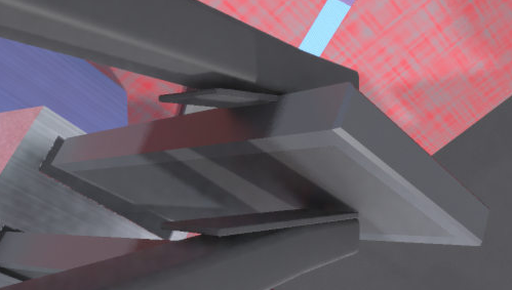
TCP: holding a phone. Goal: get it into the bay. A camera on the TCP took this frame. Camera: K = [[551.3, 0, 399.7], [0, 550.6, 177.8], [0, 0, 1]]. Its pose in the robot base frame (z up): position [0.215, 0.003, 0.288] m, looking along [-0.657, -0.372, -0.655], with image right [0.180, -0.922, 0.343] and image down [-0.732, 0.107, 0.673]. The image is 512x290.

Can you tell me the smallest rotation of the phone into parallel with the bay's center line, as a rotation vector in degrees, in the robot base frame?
[7, -1, -7]
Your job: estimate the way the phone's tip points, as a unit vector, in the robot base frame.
[-0.58, 0.48, -0.66]
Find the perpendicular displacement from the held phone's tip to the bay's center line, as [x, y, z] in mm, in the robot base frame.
[-2.4, -1.2, 0.7]
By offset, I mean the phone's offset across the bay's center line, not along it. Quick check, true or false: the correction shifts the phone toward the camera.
False
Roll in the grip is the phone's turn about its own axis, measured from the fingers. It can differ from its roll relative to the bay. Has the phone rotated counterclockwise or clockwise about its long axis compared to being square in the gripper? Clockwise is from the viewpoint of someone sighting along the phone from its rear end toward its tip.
clockwise
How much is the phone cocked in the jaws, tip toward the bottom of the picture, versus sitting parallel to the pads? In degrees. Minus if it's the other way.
2.8
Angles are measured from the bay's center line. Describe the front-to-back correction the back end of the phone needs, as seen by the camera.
Leaning away from the camera
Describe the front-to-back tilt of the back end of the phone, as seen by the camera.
Leaning toward the camera
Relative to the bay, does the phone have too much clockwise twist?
No.
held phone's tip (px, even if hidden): (131, 188)
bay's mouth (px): (118, 193)
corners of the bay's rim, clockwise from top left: (58, 137), (181, 212), (168, 241), (38, 170)
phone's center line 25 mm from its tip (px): (166, 186)
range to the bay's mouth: 23.3 cm
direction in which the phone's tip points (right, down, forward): [-0.77, 0.03, 0.63]
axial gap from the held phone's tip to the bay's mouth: 1.07 cm
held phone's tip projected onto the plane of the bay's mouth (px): (113, 188)
